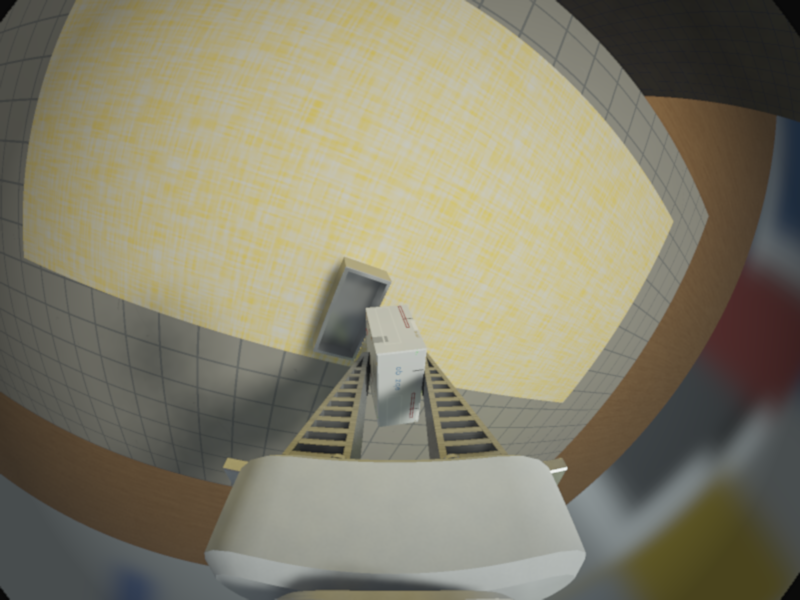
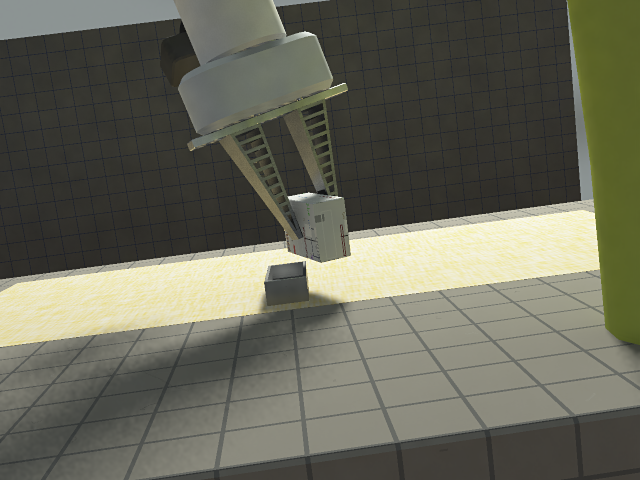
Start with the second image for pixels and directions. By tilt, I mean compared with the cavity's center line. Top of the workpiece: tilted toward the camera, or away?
Toward
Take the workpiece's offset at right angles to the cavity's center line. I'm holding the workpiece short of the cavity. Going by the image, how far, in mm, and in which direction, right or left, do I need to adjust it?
25.0 mm, left
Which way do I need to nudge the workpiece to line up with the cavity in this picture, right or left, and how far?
Left, 25.0 mm
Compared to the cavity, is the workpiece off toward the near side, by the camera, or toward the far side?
Toward the near side, 6.2 mm.
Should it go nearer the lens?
No
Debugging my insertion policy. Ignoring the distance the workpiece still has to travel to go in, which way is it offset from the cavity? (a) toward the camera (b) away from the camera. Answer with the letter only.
a
